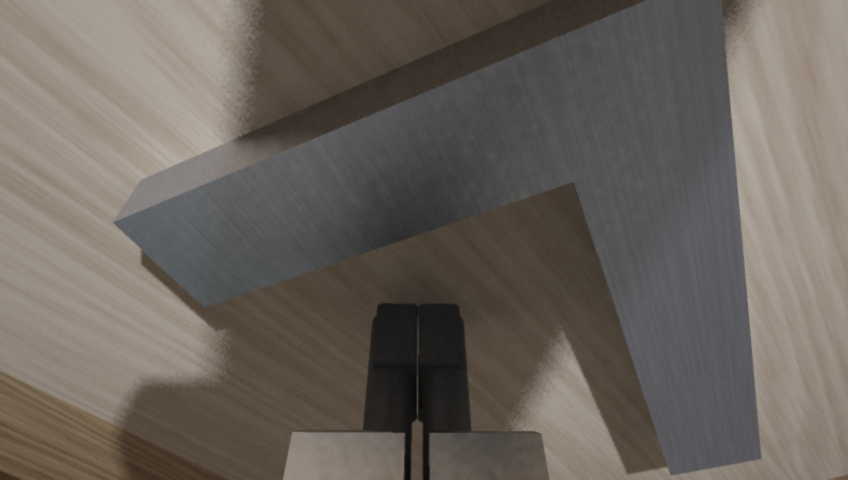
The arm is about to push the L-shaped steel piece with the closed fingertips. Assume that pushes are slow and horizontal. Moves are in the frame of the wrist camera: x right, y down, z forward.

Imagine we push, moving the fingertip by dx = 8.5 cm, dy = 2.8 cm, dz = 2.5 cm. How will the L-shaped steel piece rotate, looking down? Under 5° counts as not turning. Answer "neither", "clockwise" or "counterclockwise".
counterclockwise

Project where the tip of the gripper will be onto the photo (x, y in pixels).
(717, 419)

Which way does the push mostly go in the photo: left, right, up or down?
right

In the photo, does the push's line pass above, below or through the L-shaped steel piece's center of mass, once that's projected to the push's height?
Below it

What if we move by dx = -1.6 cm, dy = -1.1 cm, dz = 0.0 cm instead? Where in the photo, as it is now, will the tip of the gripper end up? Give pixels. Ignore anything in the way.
(350, 290)
